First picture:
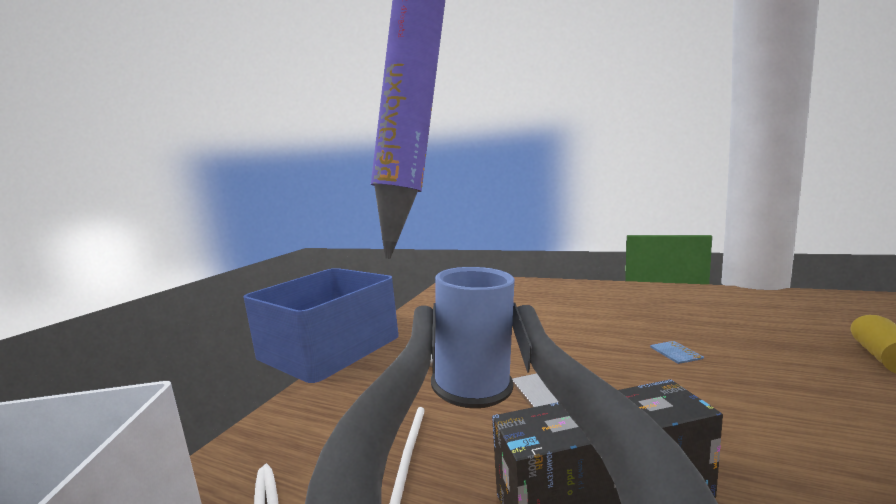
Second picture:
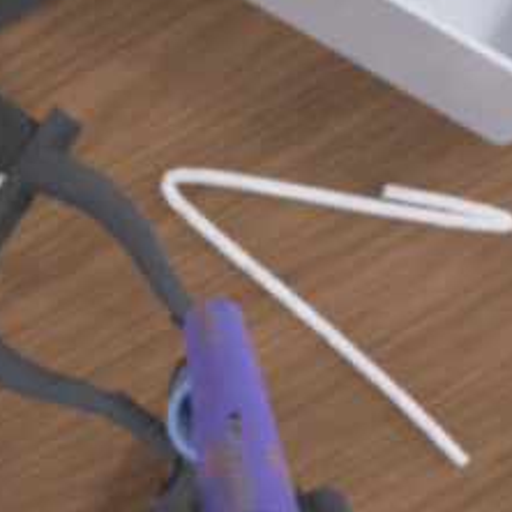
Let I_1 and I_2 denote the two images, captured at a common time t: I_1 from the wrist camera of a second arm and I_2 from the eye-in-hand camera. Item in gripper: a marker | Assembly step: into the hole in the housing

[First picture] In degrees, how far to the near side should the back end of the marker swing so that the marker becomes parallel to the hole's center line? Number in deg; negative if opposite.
9
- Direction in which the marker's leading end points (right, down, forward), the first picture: [-0.13, 0.99, 0.05]
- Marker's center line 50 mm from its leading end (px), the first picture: [409, 82]
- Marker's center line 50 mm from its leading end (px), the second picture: [222, 369]
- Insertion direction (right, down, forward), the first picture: [-0.01, 0.98, 0.22]
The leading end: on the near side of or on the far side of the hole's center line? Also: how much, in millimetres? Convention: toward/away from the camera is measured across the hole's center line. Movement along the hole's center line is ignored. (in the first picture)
Near side, 21.6 mm
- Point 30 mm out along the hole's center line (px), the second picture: [214, 447]
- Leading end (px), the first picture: [387, 258]
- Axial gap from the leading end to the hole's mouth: 11.6 mm
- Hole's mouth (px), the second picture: [214, 420]
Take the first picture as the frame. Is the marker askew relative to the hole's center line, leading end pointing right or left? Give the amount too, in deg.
Left, 7°
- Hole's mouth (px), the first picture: [474, 276]
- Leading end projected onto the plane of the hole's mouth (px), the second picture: [210, 297]
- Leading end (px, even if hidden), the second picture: [209, 301]
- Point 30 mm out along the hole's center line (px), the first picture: [477, 189]
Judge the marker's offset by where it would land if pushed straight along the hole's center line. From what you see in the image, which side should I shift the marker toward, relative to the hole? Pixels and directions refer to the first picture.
The right
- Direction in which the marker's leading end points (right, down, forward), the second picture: [0.01, -0.35, 0.94]
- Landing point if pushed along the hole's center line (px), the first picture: [388, 296]
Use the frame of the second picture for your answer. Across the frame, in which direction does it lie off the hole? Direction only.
left
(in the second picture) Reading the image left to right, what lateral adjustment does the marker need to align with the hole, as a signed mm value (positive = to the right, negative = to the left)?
+1.7 mm
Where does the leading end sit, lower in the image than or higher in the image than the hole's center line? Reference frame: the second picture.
Higher
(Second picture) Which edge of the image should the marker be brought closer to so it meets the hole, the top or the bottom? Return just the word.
bottom
